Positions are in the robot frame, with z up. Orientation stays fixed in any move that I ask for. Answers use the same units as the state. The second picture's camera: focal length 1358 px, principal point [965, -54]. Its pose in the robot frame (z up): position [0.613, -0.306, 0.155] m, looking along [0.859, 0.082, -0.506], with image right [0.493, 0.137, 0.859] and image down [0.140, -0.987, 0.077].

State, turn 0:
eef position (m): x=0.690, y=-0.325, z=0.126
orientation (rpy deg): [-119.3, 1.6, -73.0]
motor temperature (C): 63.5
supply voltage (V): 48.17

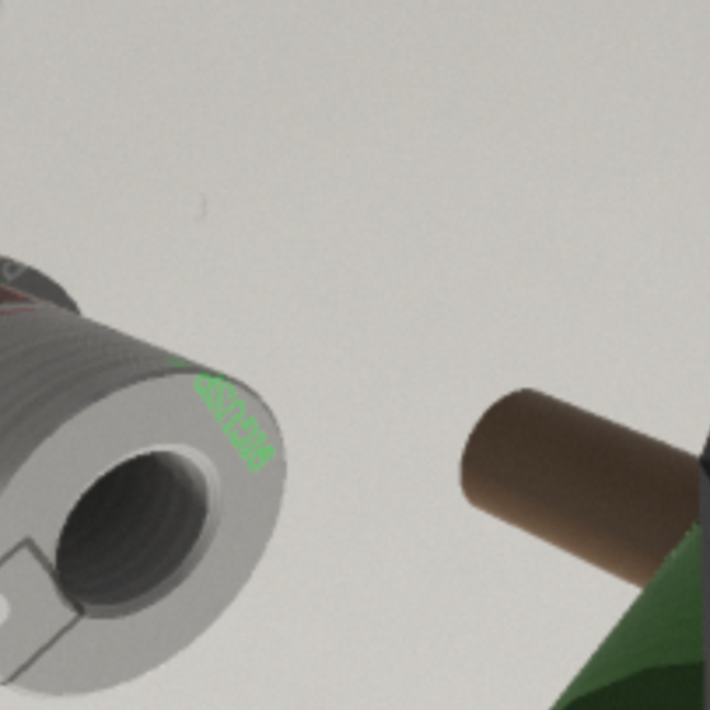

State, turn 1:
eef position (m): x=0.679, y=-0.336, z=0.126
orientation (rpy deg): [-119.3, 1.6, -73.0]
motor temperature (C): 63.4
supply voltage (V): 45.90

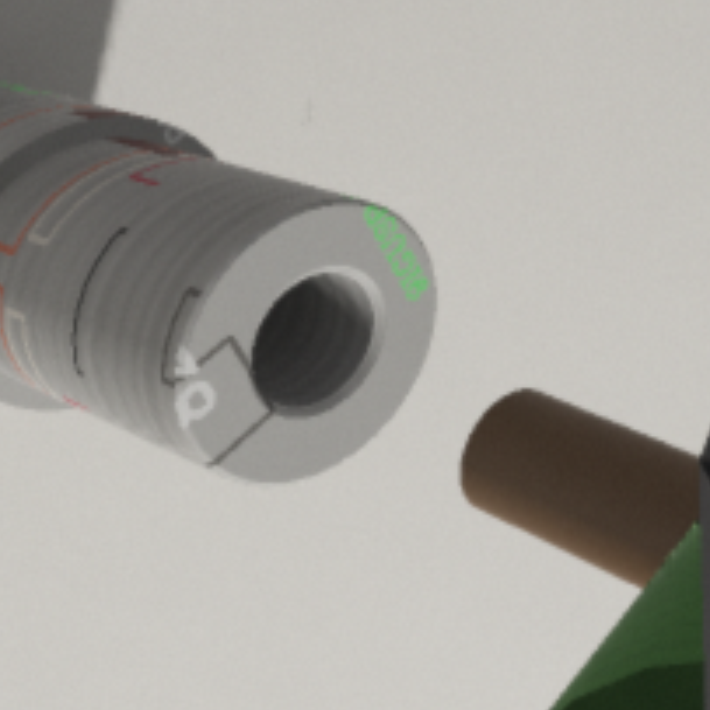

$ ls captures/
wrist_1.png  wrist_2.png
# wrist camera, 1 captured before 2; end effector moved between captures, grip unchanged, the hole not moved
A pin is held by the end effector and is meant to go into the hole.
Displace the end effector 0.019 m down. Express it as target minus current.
x=0.000, y=0.000, z=-0.019
